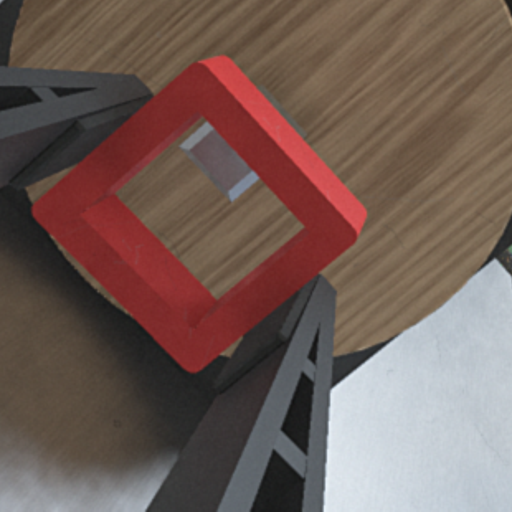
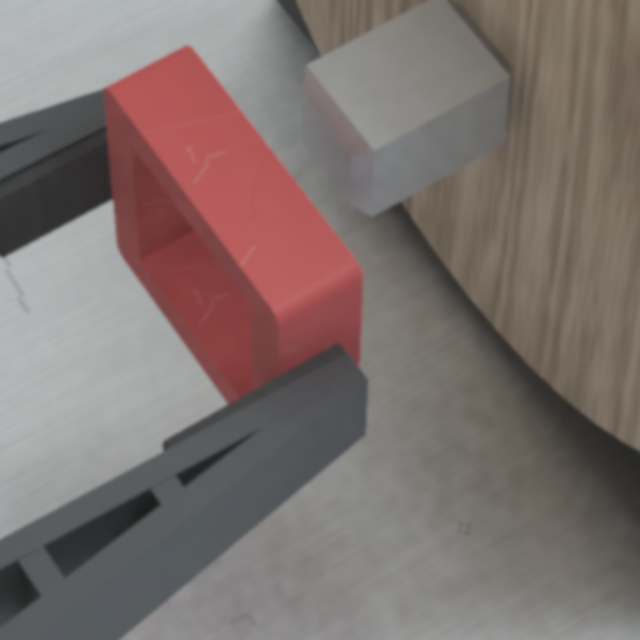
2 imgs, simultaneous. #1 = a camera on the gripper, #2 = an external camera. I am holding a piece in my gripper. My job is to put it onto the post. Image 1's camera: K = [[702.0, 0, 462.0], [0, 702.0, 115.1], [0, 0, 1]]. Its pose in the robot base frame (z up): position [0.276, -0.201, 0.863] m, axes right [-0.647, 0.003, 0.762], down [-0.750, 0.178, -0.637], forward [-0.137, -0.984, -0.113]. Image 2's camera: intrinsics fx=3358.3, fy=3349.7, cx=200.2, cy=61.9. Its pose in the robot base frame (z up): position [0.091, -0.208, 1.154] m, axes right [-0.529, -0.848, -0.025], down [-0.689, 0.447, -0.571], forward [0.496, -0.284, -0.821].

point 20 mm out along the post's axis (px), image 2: (188, 223)
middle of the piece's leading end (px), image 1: (219, 202)
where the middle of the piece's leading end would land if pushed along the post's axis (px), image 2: (351, 195)
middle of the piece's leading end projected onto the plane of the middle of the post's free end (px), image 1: (239, 184)
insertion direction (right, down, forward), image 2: [0.85, -0.45, 0.28]
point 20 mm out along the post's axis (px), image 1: (190, 180)
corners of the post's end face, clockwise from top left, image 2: (301, 92), (350, 155), (349, 204), (301, 142)
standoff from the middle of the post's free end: 11.3 mm
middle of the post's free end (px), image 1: (229, 153)
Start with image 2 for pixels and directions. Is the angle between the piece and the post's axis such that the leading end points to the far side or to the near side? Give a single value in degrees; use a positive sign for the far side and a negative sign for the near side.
0.0
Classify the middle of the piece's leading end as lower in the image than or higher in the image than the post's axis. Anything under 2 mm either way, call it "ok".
lower
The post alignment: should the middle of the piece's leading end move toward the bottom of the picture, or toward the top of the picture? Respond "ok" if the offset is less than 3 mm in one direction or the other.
up
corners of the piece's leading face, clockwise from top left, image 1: (66, 189), (223, 50), (371, 214), (215, 342)
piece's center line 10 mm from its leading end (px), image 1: (199, 220)
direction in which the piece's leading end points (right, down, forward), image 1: [0.00, -0.18, 0.98]
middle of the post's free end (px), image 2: (325, 148)
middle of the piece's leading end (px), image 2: (274, 237)
